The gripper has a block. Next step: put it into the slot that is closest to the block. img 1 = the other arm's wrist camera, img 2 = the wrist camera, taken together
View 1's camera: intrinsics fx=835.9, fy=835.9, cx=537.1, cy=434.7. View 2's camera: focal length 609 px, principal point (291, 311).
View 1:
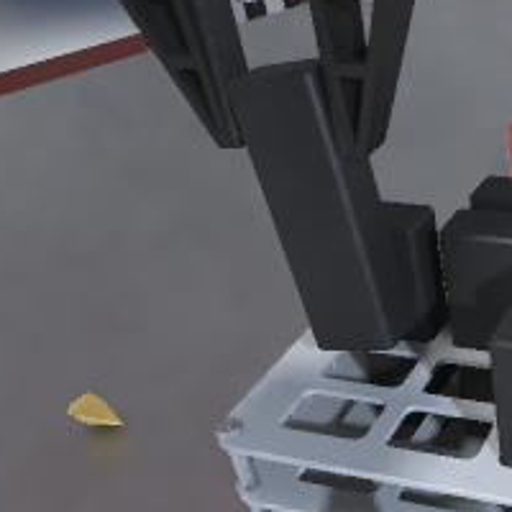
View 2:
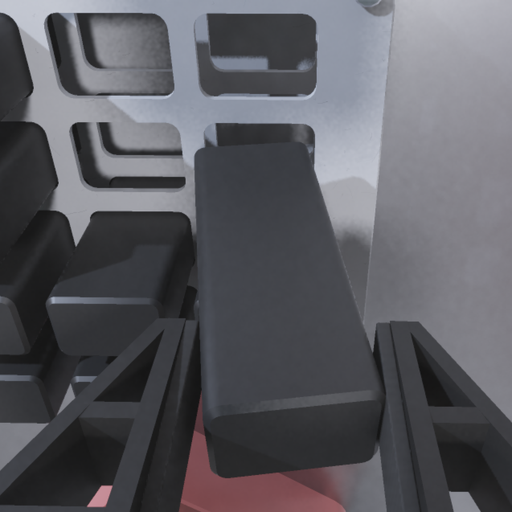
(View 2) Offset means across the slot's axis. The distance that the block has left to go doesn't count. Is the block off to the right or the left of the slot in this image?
The left

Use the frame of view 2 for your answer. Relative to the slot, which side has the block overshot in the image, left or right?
Left

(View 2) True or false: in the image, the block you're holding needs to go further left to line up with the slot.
False

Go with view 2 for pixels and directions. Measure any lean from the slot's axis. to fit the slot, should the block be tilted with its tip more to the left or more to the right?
right

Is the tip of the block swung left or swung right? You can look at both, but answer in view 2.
It's swung left.

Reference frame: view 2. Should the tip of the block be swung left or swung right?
It should be swung right.

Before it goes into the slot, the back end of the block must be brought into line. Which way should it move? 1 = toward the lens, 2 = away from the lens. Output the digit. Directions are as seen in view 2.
1
